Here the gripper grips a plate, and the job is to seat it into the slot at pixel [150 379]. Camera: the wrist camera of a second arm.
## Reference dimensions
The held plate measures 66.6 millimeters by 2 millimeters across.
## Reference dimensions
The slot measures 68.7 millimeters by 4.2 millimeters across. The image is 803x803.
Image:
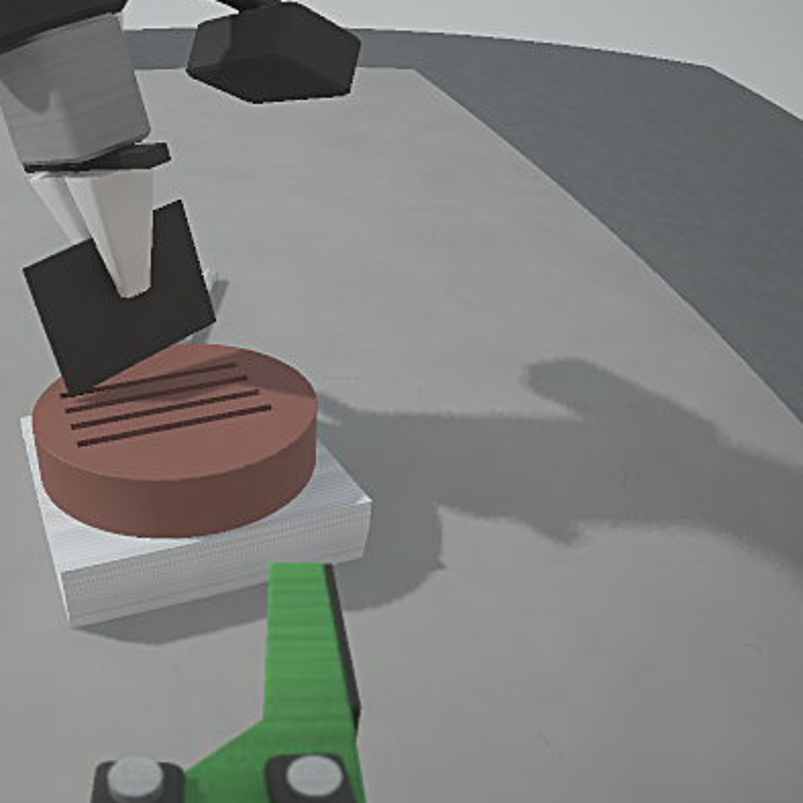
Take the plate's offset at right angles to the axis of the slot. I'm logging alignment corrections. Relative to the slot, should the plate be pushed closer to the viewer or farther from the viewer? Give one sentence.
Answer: It should be pushed closer to the viewer.
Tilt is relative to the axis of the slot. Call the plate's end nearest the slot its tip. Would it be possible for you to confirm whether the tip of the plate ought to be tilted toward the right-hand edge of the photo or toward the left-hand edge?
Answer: It ought to be tilted toward the left-hand edge.
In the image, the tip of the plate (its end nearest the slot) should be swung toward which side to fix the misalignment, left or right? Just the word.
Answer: left
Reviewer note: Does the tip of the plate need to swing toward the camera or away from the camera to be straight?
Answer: The tip needs to swing 2.4° away from the camera.
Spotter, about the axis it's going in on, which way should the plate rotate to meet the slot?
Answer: Clockwise
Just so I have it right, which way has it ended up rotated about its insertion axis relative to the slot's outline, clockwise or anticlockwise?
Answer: Anticlockwise
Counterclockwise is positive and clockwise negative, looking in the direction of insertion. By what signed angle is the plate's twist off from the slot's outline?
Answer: +18.2°
